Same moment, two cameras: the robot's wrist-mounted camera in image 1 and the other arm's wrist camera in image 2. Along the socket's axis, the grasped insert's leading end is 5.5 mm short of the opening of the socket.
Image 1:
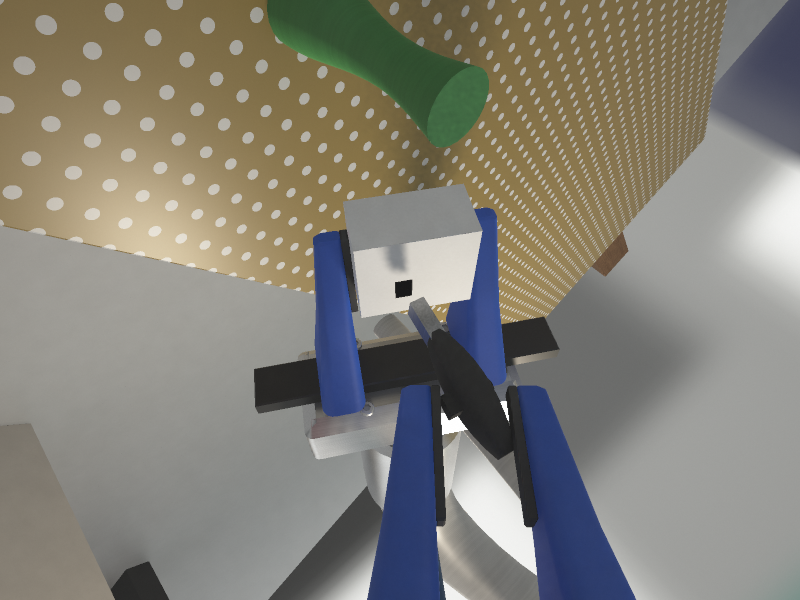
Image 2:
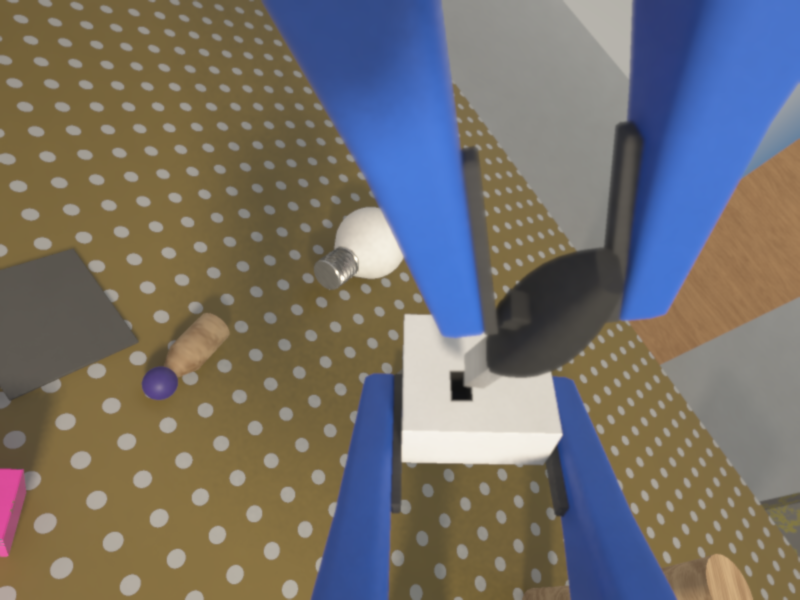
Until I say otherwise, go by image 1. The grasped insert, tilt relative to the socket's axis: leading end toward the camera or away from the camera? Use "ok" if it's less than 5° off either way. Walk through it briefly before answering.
If it were straight, the grasped insert would be seen about 57° from end-on
It's seen about 70° from end-on
Its rear end leans 70 - 57 = 13° away from the camera, so its leading end points toward the camera
Final answer: Toward

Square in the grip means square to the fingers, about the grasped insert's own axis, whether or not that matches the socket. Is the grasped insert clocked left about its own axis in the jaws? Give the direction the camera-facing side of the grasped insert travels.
No

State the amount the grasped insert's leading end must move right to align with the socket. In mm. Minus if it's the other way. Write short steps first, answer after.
Leading end at (415, 305), socket at (403, 289)
Gap along the axis ≈ 5.5 mm
Pushed straight in, it lands at (410, 287)
Its miss has a component of 7.0 px right
Scale that way ≈ 3.97 px/mm
Offset = 7.0 / 3.97 = 1.8 mm
Final answer: -1.8

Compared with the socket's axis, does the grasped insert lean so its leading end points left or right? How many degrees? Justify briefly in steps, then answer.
Leading end at (415, 305)
30 mm back along its center line: (480, 412)
If it were straight, that would be at (446, 418)
The difference has a component of 36.4 px right
At about 4.56 px/mm, that's 36.4 / 4.56 = 8.0 mm
Its rear end leans asin(8.0 / 30) = 15° that way, so its leading end points left
Final answer: Left, 15°
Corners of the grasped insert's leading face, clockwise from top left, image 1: (409, 302), (423, 296), (420, 307), (407, 313)
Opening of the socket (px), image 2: (461, 385)
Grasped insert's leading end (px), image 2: (473, 371)
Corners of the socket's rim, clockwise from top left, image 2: (450, 370), (470, 371), (472, 401), (451, 400)
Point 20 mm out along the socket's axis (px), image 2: (472, 329)
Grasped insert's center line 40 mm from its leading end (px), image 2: (606, 272)
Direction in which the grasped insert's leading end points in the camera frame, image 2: [-0.30, 0.43, 0.85]
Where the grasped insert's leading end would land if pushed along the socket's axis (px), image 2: (469, 385)

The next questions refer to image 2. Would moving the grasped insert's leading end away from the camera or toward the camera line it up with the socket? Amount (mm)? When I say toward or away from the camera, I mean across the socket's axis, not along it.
Toward, 0.5 mm
